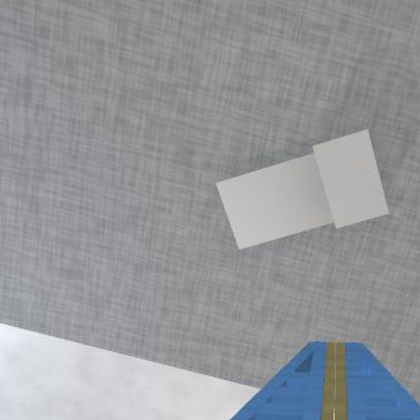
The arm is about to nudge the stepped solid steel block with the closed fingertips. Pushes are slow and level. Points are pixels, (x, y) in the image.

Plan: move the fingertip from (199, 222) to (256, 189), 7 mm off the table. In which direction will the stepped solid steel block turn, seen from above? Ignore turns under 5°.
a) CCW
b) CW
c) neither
b
